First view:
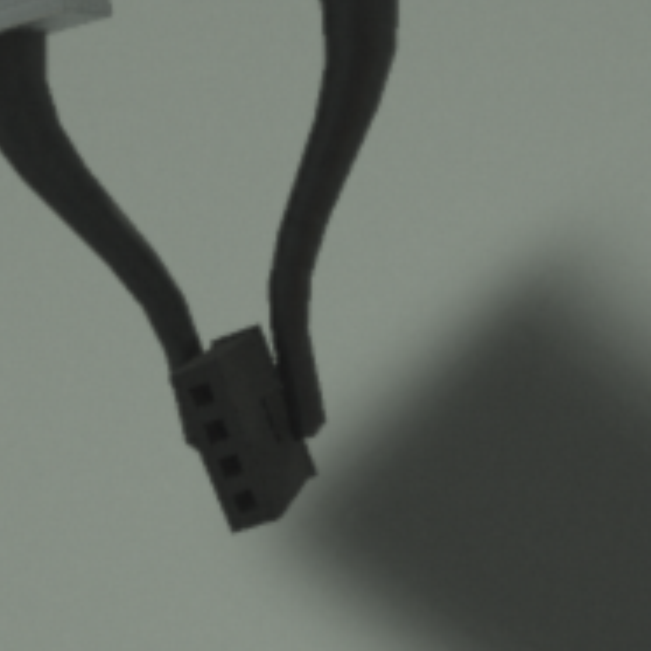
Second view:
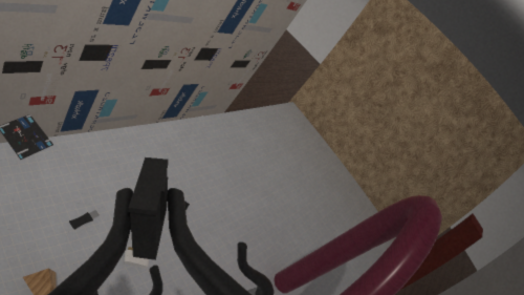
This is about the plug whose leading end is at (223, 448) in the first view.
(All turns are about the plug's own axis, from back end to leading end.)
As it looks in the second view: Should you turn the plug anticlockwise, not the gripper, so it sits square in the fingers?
Yes

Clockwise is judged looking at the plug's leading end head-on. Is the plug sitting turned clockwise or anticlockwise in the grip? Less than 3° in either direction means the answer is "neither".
Anticlockwise

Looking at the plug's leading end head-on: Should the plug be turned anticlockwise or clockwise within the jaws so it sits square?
Clockwise
